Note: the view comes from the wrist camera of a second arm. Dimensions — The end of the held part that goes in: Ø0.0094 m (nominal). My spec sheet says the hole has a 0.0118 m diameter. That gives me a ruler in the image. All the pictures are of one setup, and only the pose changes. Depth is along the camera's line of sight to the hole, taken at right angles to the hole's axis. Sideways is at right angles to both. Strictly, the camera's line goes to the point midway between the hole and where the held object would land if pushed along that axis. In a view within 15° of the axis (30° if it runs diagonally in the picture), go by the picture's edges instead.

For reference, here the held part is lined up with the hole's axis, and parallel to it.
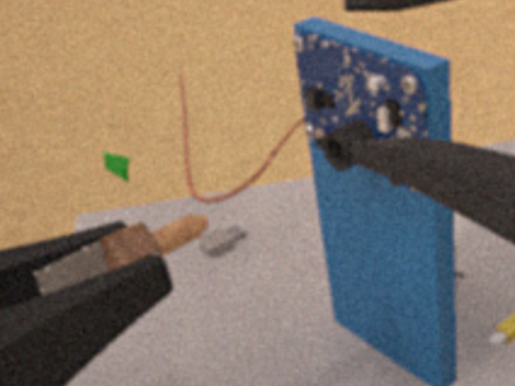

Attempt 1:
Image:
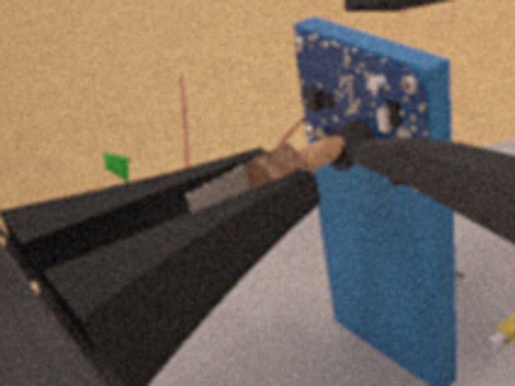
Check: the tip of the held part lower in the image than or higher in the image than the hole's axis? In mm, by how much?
Higher, 2.8 mm
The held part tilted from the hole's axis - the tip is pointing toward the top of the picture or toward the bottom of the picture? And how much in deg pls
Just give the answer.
Up, 1°

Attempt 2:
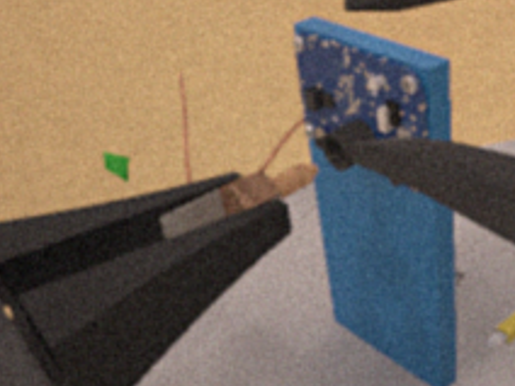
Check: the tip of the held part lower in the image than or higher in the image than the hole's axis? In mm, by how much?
Lower, 1.6 mm
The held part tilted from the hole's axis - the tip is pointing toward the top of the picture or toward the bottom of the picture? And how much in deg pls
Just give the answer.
Up, 1°

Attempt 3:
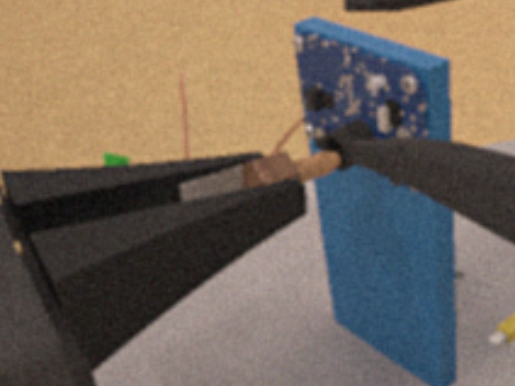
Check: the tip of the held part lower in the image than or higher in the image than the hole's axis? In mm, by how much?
Lower, 2.6 mm
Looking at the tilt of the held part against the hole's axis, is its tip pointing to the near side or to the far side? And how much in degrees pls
Near side, 1°
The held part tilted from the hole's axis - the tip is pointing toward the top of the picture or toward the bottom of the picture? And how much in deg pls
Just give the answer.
Down, 7°

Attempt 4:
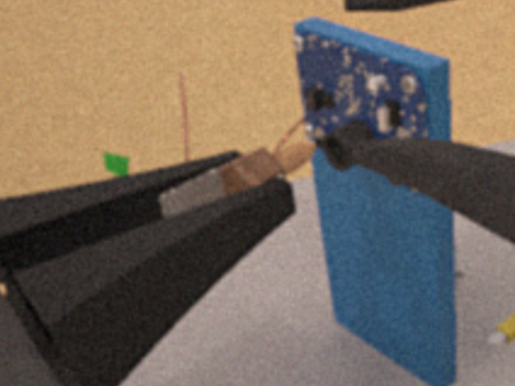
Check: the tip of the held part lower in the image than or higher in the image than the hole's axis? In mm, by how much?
Higher, 6.7 mm
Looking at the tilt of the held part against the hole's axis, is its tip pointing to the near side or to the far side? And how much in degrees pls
Far side, 6°
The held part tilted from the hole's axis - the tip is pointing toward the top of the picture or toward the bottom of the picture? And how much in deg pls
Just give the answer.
Up, 4°

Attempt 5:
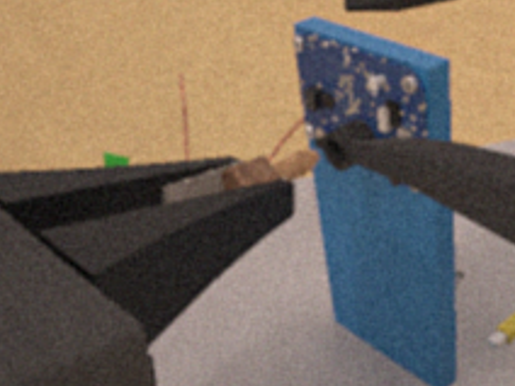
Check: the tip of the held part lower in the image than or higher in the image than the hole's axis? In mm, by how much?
Higher, 2.5 mm
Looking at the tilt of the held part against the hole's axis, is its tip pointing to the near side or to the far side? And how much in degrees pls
0°
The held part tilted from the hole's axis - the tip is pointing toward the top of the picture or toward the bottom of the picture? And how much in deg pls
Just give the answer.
0°
